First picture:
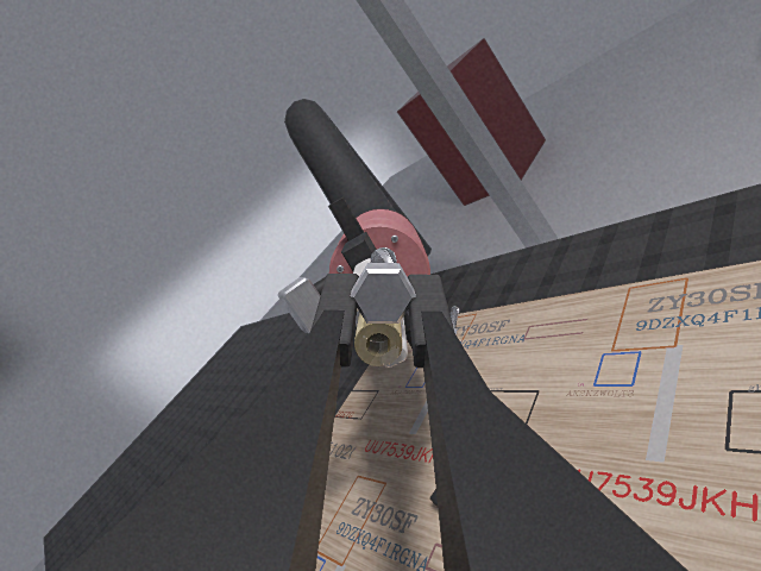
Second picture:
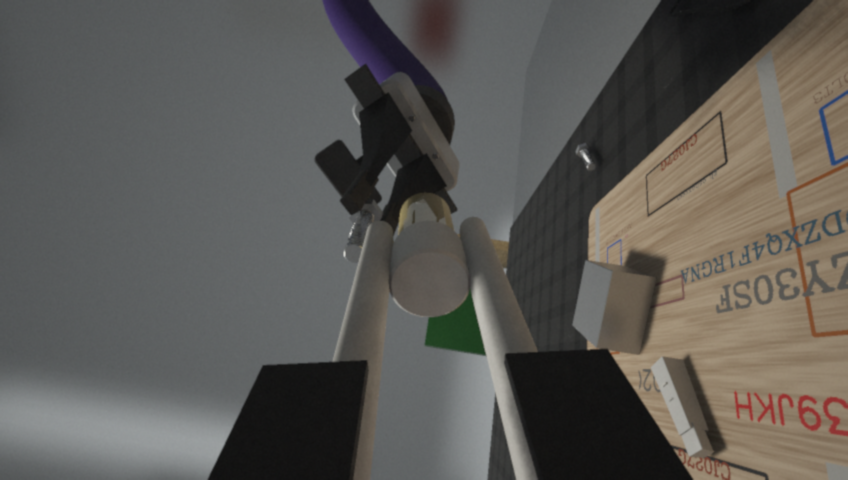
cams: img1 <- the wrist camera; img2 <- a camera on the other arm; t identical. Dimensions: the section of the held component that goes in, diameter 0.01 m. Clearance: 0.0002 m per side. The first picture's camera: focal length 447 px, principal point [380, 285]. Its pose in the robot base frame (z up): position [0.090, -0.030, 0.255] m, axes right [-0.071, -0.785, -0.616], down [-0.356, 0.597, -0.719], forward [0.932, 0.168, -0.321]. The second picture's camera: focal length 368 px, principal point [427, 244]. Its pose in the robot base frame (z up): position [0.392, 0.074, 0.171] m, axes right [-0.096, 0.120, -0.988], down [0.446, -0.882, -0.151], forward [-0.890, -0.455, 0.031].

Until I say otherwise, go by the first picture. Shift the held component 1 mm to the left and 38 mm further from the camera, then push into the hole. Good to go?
Yes. It's already straight, so go ahead.
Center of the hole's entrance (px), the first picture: [378, 344]
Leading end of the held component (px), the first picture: [383, 260]
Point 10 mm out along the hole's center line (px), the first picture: [378, 354]
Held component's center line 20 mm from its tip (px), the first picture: [383, 272]
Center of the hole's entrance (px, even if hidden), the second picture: [425, 216]
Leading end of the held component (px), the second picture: [354, 254]
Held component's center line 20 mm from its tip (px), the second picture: [360, 234]
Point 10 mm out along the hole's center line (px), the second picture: [424, 207]
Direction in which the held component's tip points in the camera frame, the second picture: [0.03, 0.46, -0.89]
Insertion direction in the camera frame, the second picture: [0.03, 0.46, -0.89]
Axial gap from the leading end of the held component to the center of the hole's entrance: 9 mm
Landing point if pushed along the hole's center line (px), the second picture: [351, 264]
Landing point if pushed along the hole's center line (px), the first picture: [383, 255]

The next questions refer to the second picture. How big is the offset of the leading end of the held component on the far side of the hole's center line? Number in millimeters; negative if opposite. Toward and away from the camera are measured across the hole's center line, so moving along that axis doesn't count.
27

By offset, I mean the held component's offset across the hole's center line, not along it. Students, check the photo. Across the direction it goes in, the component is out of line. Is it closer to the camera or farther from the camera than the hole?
Farther
